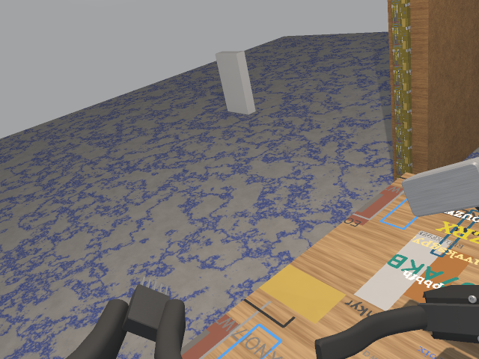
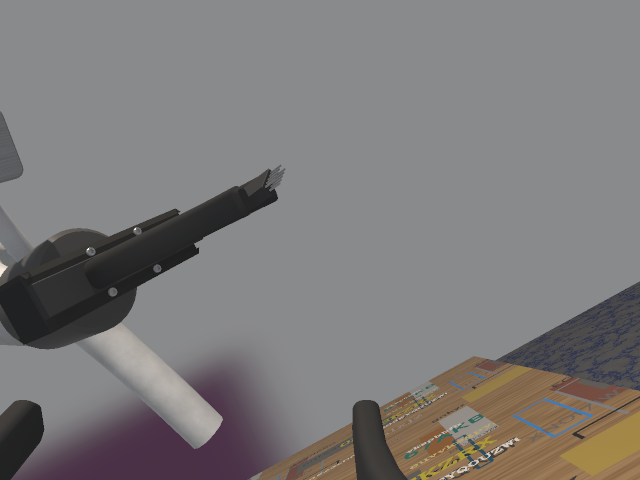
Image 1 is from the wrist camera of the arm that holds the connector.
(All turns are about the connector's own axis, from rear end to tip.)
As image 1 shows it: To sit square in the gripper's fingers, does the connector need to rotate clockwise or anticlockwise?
anticlockwise
